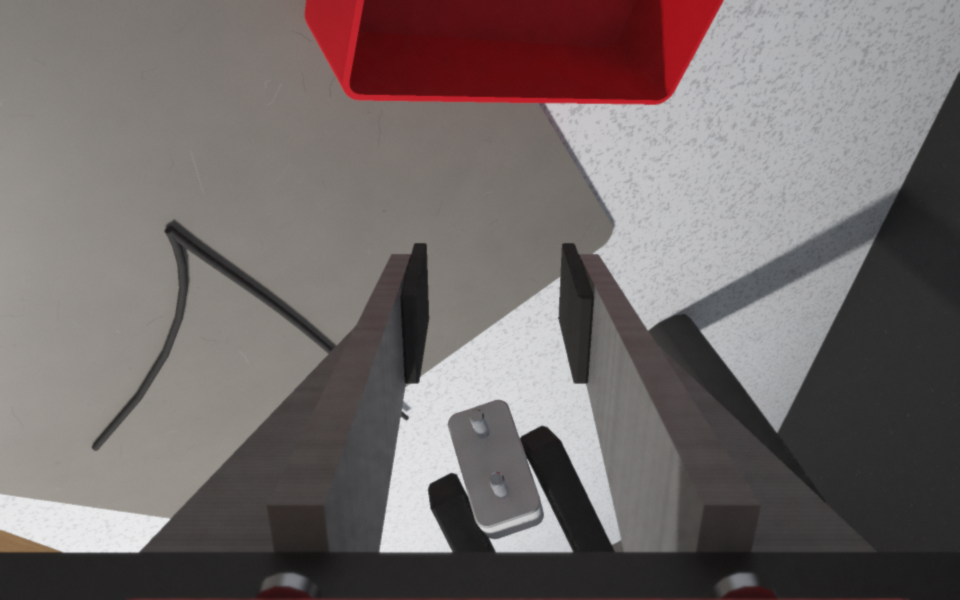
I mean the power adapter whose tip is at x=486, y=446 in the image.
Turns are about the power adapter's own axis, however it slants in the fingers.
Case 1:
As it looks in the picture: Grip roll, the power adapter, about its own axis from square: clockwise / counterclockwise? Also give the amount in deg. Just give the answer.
clockwise, 9°
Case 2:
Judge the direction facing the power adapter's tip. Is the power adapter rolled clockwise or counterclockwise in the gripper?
clockwise
